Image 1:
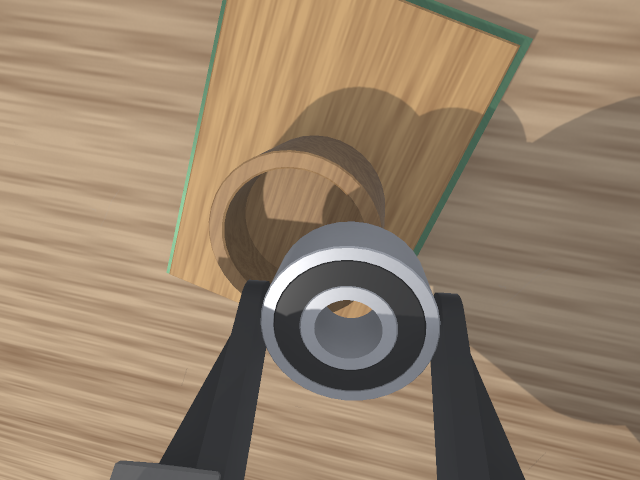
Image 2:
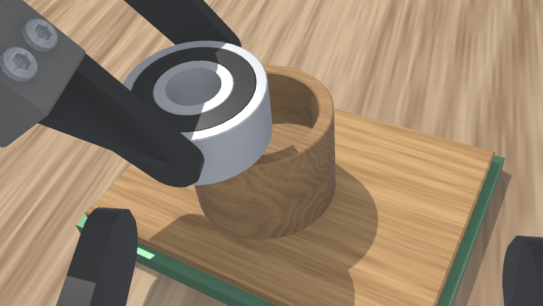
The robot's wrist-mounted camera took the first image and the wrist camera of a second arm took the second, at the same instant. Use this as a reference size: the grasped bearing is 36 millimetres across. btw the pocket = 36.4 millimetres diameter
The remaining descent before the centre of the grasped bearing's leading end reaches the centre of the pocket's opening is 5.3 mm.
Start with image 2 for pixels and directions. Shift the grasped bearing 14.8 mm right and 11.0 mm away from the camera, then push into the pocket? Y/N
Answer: No. Tilt the grasped bearing's rear end 4.6° away from the camera, pivoting on its leading end. Then make that move, and push it straight in.
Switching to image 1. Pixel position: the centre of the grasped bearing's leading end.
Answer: [350, 293]
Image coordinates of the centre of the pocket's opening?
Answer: [292, 241]
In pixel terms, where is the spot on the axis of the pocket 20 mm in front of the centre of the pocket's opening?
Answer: [268, 278]
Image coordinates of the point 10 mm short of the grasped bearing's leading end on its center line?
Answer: [348, 315]
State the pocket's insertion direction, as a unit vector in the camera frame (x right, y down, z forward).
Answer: [0.18, -0.37, 0.91]
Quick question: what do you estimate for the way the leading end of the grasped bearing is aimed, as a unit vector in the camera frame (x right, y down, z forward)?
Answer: [0.10, -0.34, 0.94]
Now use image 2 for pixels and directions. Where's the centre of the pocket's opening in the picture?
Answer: [255, 110]
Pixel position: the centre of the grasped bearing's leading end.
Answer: [204, 131]
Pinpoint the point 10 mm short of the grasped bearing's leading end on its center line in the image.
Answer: [197, 103]
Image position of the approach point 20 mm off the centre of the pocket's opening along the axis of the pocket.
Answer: [246, 50]
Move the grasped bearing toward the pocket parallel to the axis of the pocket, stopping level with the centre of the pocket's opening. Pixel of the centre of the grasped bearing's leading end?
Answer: [207, 145]
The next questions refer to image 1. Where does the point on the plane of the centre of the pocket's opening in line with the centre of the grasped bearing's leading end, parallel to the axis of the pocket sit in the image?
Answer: [352, 282]
